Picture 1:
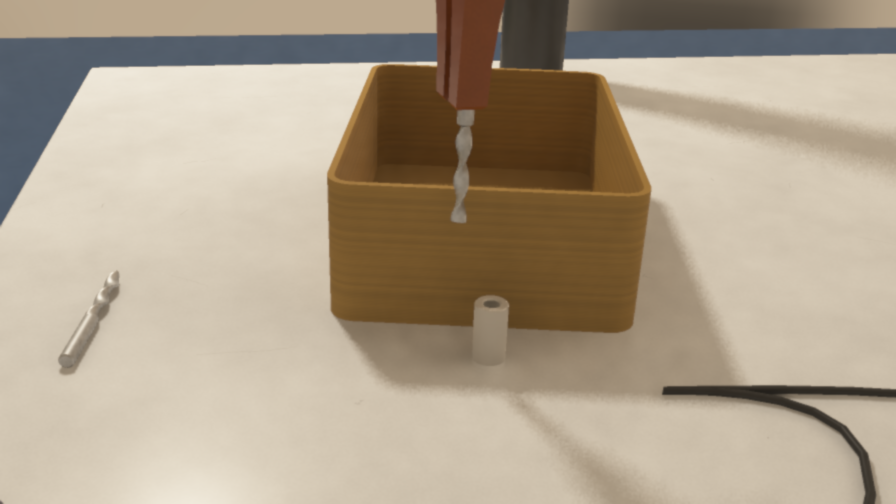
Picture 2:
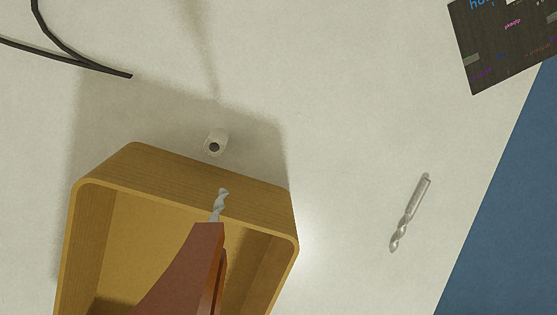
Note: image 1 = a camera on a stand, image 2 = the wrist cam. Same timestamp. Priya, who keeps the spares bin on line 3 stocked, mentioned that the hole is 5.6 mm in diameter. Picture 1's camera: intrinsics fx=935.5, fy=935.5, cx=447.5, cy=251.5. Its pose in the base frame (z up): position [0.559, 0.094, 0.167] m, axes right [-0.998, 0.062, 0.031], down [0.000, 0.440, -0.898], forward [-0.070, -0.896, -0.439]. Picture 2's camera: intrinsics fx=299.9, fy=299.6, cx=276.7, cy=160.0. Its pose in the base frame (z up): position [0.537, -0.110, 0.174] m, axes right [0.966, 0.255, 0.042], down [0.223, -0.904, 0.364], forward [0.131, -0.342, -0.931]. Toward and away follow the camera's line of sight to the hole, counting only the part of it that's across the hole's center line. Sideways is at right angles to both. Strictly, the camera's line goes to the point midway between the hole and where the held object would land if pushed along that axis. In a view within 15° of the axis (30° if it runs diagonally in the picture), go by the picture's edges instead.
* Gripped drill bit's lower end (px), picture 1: [458, 221]
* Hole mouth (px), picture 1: [491, 303]
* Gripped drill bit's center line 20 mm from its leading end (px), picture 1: [462, 162]
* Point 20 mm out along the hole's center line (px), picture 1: [495, 247]
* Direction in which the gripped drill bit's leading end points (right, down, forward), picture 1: [-0.06, 0.91, 0.42]
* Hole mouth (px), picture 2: [213, 147]
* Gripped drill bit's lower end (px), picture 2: [224, 190]
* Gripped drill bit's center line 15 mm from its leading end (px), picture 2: [218, 207]
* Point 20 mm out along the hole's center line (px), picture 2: [207, 161]
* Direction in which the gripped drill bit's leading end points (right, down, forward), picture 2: [-0.01, -0.38, 0.93]
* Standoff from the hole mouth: 23.7 mm
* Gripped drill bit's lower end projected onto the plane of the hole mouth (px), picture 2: [229, 171]
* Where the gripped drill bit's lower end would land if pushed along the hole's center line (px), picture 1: [455, 286]
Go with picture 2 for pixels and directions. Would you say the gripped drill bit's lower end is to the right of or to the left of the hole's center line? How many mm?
12.2 mm right
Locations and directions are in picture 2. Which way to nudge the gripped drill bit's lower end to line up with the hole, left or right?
Left
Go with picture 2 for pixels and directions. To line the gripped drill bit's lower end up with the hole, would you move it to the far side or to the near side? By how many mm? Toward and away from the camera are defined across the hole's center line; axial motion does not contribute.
10.2 mm to the near side
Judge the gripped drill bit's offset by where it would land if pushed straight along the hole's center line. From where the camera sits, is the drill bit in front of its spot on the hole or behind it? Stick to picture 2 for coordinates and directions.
behind
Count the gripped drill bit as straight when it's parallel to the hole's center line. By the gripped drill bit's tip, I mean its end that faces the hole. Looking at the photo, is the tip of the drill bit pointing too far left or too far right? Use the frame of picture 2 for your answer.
It's pointing too far right.
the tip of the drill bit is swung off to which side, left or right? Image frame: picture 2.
right
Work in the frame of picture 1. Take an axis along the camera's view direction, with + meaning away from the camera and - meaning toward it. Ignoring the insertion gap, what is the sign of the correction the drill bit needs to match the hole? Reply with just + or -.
-
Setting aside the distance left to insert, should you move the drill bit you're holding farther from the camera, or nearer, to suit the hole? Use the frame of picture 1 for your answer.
Nearer
